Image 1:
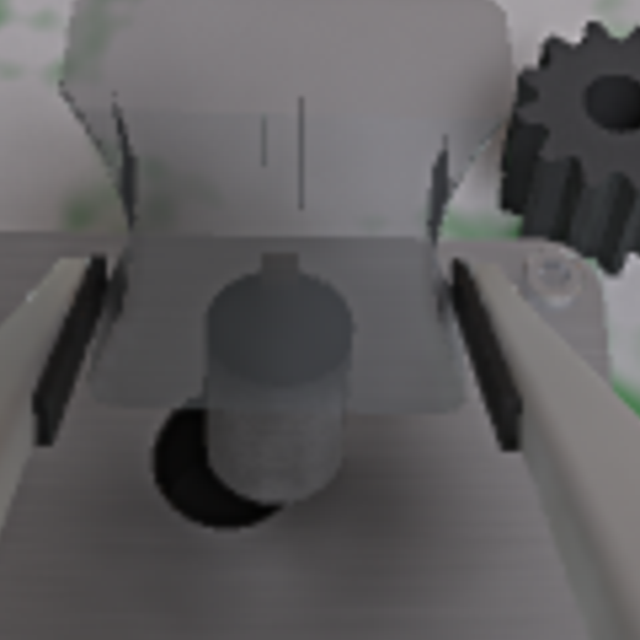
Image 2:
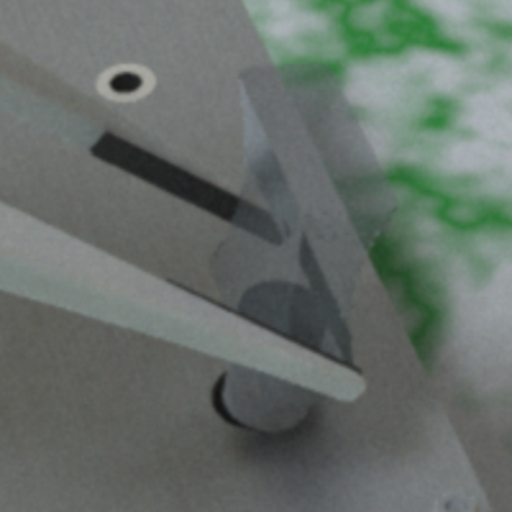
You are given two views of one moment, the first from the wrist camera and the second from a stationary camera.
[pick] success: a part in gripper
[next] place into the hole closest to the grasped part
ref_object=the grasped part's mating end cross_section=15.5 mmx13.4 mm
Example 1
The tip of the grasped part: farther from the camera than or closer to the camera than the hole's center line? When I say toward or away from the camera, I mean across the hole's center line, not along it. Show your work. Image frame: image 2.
Image 2: tip at [265, 401], hole at [259, 394]
Image 1: tip at [274, 448], hole at [227, 458]
Let g be the gap along the axis, d the offset away from image 2's camera, and s the offset to the right in image 2
s ≈ 0.9 mm
In image 2 it looks -1.2 mm out along the axis: 0.7 g + 0.72 d = -1.2
In image 1 it looks 4.7 mm across the axis (right is positive): -0.95 d + 0.3 s = 4.7
Solving: g = 3.1 mm, d = -4.7 mm
=> closer

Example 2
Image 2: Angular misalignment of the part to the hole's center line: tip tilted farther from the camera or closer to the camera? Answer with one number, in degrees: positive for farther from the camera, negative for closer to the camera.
-2
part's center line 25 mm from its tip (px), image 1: [280, 280]
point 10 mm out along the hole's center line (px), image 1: [225, 416]
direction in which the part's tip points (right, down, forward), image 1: [-0.05, 0.73, 0.68]
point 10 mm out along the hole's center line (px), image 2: [255, 348]
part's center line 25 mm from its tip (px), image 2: [289, 279]
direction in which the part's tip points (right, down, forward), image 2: [-0.17, 0.72, 0.67]
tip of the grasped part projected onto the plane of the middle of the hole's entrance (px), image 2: [267, 415]
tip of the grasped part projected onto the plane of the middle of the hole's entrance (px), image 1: [274, 461]
